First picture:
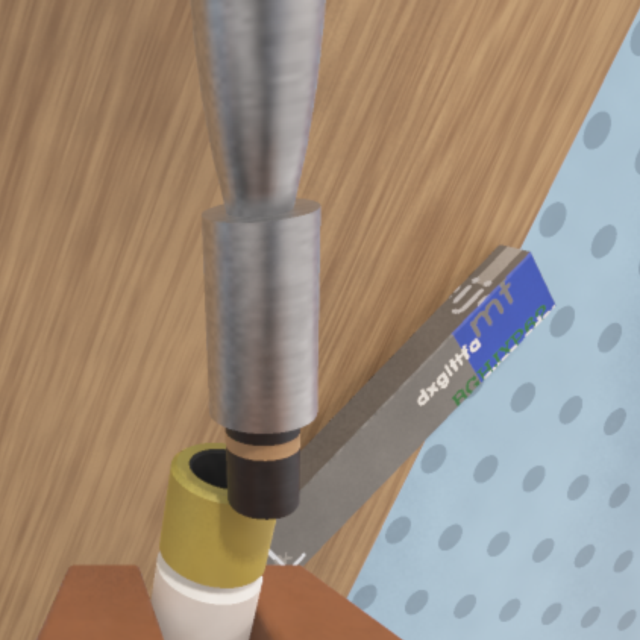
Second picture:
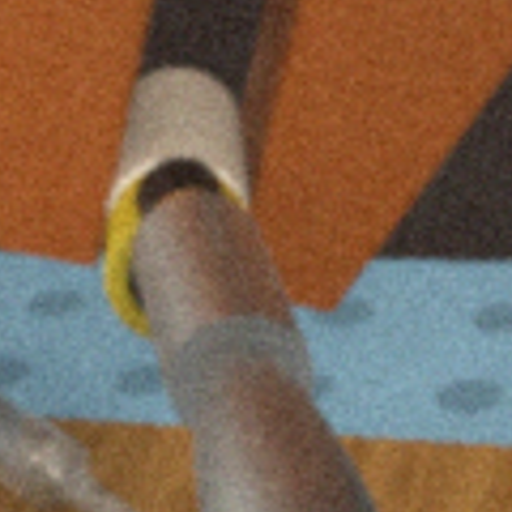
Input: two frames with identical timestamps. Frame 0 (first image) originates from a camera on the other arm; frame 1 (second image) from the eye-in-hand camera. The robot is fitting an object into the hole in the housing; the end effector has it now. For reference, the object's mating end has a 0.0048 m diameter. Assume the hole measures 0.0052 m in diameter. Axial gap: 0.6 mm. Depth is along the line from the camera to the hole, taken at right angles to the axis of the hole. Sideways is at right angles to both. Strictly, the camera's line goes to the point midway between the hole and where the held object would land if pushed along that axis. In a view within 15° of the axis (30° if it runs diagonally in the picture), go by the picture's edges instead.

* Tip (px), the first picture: (263, 502)
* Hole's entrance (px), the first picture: (227, 468)
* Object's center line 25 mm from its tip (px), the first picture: (258, 131)
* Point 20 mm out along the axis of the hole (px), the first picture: (275, 207)
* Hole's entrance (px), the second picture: (179, 279)
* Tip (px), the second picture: (178, 194)
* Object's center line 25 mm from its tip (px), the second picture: (257, 431)
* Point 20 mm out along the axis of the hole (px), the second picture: (180, 426)
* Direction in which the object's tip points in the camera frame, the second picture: [0.02, -0.38, 0.93]
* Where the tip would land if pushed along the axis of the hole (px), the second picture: (178, 191)
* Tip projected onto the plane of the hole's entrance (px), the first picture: (261, 508)
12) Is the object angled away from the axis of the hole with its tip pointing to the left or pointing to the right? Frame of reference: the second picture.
Left
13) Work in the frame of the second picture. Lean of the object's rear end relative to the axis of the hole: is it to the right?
Yes
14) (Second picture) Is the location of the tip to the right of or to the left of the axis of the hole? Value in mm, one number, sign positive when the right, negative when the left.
0.0
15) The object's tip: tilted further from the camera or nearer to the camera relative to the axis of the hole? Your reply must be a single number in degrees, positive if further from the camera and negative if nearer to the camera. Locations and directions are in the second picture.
-7
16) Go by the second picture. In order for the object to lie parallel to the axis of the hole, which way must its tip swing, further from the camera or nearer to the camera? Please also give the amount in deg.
Further, 7°
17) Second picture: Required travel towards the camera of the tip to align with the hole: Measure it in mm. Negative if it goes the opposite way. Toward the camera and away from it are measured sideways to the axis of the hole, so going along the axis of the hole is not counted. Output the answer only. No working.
-5.1
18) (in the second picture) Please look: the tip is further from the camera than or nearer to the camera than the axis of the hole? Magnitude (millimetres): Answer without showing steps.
Nearer, 5.1 mm
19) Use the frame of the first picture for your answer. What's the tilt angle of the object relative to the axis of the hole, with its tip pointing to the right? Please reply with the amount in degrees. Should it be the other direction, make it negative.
10
